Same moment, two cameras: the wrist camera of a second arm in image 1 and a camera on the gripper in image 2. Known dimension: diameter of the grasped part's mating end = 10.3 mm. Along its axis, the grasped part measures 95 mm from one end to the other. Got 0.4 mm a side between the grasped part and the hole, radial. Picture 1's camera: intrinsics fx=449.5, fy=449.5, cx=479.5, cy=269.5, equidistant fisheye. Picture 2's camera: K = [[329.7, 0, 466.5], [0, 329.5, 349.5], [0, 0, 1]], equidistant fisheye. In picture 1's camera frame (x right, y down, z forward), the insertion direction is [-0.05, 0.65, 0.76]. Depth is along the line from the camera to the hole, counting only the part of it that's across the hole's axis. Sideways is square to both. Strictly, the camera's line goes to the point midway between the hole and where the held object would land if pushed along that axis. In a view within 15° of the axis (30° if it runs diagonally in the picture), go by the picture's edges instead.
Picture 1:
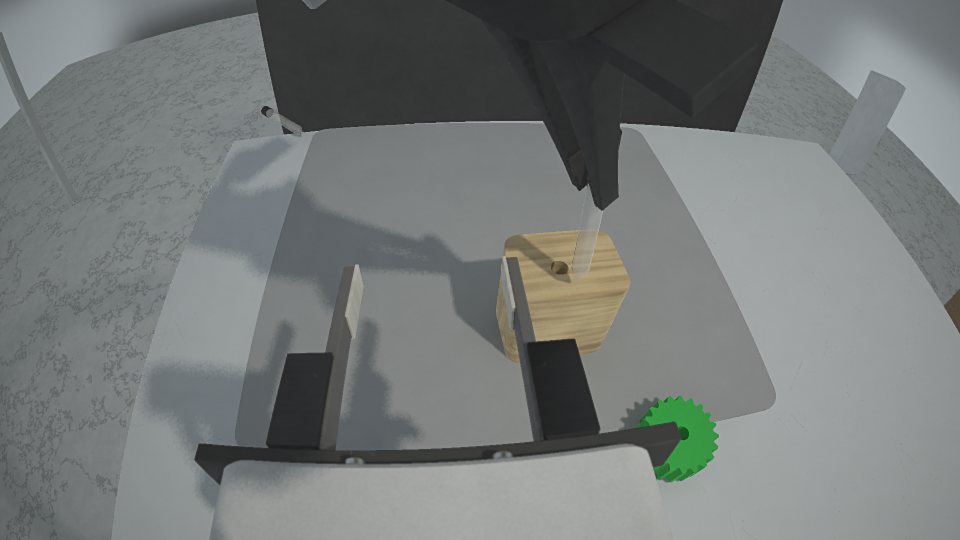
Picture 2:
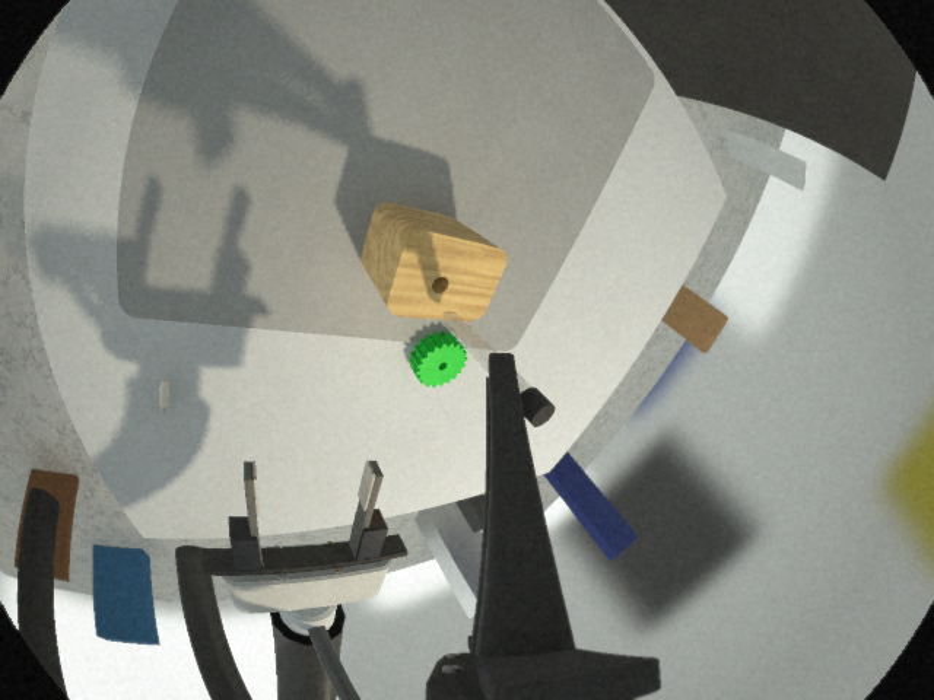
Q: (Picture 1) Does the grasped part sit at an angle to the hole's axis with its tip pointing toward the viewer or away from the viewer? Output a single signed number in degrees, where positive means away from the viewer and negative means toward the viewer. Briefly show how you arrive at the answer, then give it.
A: If it were straight, the grasped part would be seen about 42° from end-on
It's seen about 45° from end-on
Its rear end leans 45 - 42 = 3° away from the viewer, so its tip points toward the viewer
So: -3
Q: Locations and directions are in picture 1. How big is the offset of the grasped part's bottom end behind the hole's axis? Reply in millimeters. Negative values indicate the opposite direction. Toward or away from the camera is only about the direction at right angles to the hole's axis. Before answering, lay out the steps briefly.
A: Picture 1: tip at [577, 278], hole at [559, 267]
Picture 2: tip at [444, 312], hole at [440, 285]
Let g be the gap along the axis, d the offset away from picture 1's camera, and s the offset to the right in picture 1
s ≈ 12.0 mm
In picture 1 it looks -3.5 mm out along the axis: 0.68 g + 0.73 d - 0.02 s = -3.5
In picture 2 it looks -9.8 mm across the axis (right is positive): 1.0 d + 0.06 s = -9.8
Solving: g = 6.5 mm, d = -10.5 mm
So: -10.5
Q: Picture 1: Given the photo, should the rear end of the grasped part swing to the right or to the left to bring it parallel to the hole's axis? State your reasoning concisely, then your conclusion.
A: Tip at [577, 278]
50 mm back along its center line: [593, 209]
If it were straight, that would be at [598, 214]
The difference has a component of 6.1 px to the left
At about 2.0 px/mm, that's 6.1 / 2.0 = 3.0 mm
Its rear end leans asin(3.0 / 50) = 3° that way, so its tip points to the right
So: right
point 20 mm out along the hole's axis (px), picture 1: [565, 244]
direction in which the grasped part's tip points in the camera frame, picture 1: [-0.01, 0.71, 0.71]
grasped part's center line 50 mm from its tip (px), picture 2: [487, 357]
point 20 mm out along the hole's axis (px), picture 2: [455, 301]
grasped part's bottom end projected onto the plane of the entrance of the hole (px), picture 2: [439, 307]
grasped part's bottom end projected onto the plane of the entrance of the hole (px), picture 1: [575, 286]
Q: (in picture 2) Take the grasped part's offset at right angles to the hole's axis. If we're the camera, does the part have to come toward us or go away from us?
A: toward us
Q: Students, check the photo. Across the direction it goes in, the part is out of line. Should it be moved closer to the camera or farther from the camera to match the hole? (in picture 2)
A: Closer
